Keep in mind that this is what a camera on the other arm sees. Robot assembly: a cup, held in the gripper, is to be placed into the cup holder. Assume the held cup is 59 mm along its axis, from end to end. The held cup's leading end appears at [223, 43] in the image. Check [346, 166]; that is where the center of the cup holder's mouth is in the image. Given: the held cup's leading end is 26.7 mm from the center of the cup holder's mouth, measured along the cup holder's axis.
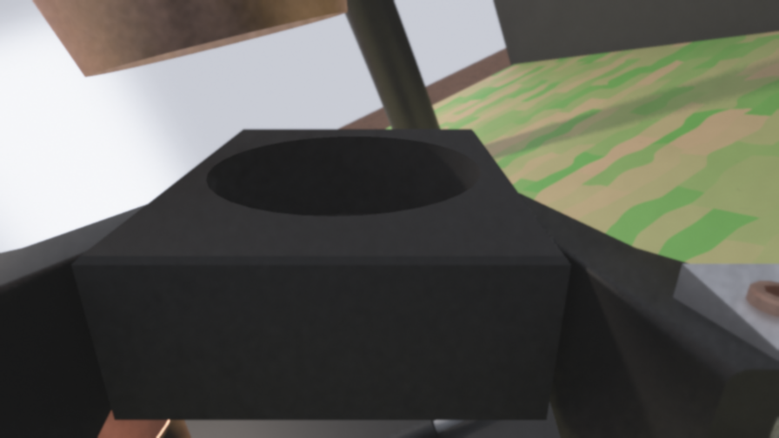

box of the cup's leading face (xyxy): [85, 11, 347, 77]
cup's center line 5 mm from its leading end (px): [214, 17]
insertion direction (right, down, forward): [0.00, 0.92, 0.38]
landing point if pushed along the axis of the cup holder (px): [238, 170]
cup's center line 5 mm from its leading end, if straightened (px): [220, 16]
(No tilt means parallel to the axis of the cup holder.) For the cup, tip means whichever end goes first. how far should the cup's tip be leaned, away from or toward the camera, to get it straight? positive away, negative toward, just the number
+3°
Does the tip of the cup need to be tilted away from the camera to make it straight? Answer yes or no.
yes
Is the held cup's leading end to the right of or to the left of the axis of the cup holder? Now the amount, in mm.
left, 23.8 mm
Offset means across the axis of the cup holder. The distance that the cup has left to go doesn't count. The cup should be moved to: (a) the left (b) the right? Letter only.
b
